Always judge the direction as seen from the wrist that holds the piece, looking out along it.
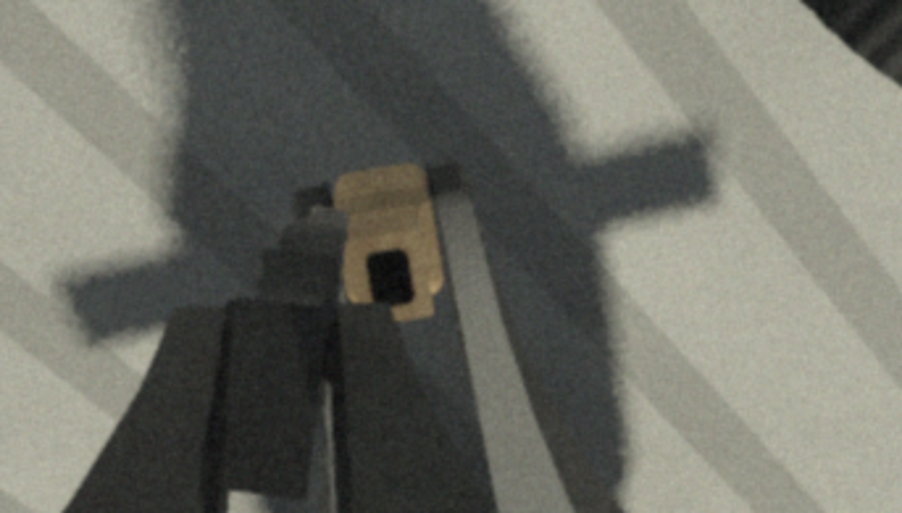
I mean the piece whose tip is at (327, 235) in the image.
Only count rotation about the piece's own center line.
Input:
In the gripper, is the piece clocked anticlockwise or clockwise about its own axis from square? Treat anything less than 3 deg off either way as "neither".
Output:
Clockwise

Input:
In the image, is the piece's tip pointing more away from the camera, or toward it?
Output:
Away
